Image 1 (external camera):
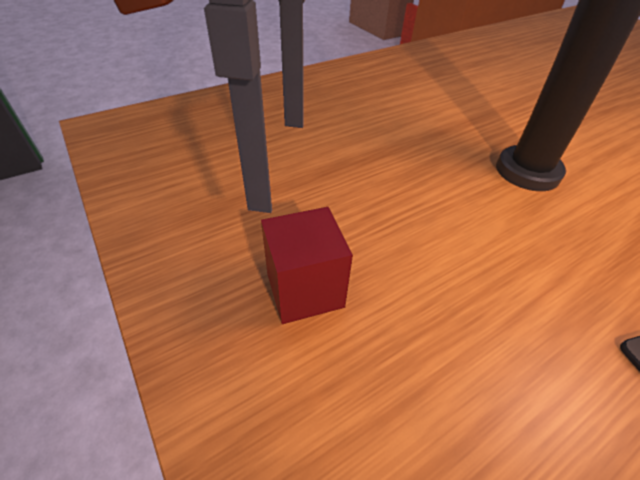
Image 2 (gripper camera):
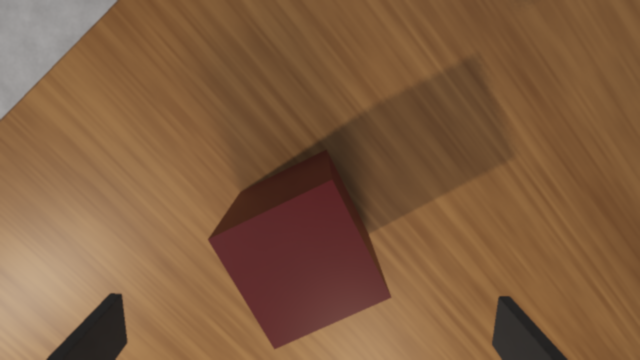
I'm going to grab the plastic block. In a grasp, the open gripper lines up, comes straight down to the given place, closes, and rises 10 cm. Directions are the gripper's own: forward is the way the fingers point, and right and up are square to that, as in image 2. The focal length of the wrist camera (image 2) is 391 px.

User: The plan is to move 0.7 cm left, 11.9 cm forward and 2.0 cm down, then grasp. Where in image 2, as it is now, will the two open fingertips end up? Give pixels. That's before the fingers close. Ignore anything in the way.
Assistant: (212, 230) and (389, 232)

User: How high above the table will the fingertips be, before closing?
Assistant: 3.6 cm

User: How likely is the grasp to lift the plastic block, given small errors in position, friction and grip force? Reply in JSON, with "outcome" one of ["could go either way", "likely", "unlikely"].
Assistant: {"outcome": "likely"}
